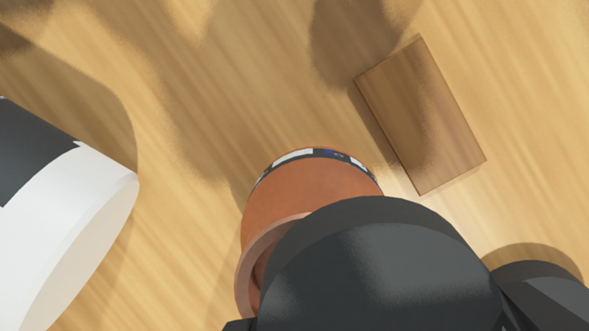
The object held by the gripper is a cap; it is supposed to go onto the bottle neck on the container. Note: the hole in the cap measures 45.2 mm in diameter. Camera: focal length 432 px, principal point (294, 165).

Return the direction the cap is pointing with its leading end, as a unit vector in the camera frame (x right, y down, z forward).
[-0.01, -0.32, 0.95]
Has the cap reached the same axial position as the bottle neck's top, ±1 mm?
no
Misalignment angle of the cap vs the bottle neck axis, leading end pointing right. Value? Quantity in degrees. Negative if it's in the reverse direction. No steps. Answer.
-3
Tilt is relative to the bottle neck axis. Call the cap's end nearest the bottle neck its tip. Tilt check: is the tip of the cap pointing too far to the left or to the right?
left
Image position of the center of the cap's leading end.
(368, 294)
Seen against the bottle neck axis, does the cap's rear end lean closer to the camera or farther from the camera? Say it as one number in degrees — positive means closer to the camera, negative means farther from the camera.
-4
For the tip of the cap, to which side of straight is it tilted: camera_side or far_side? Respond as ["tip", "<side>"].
["tip", "camera_side"]
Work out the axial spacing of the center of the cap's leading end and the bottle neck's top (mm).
11
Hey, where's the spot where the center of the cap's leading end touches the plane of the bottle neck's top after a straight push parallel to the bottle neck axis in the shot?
(362, 270)
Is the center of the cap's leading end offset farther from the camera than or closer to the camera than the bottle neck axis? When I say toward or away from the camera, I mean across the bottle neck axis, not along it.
closer
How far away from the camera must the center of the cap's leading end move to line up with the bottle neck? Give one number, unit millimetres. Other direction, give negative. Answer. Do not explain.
+5
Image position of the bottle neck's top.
(317, 292)
